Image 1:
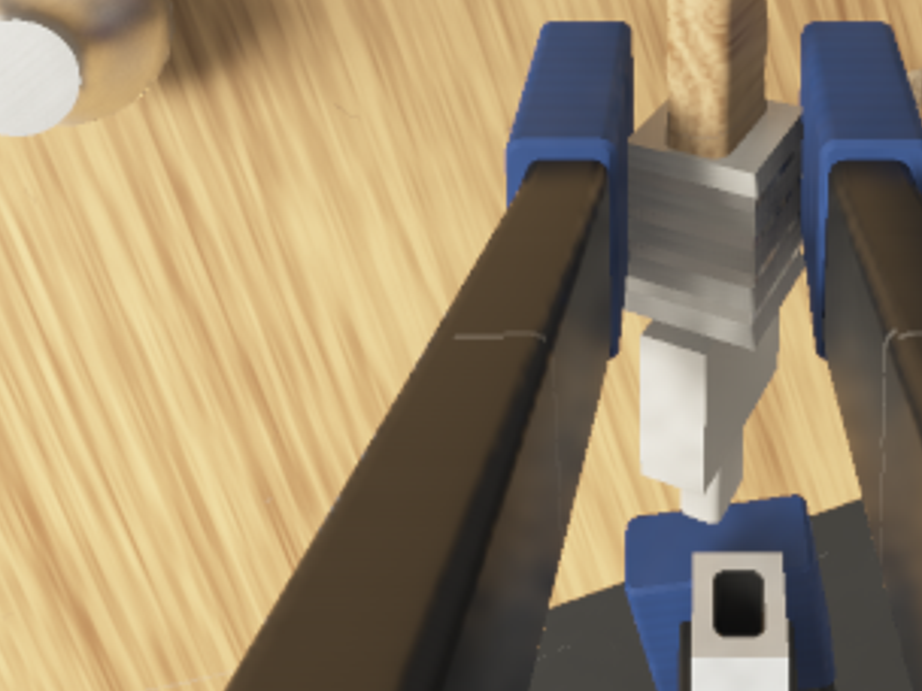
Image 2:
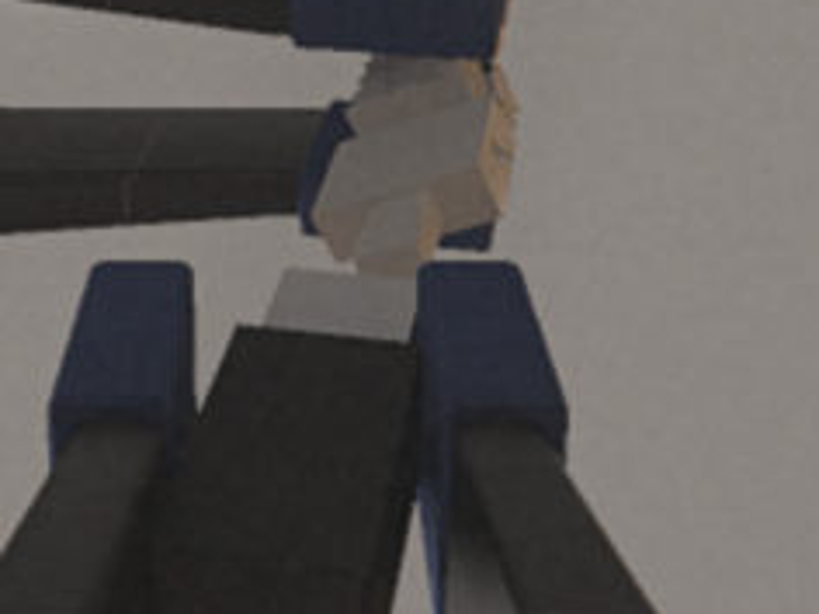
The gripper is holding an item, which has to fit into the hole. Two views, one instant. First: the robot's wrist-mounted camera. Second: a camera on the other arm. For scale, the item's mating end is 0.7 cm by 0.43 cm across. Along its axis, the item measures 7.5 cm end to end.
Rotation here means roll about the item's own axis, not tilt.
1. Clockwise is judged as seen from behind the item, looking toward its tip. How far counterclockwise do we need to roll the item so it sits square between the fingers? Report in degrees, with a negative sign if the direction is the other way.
24

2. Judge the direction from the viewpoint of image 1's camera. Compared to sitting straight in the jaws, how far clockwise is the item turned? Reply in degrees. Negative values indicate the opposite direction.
24
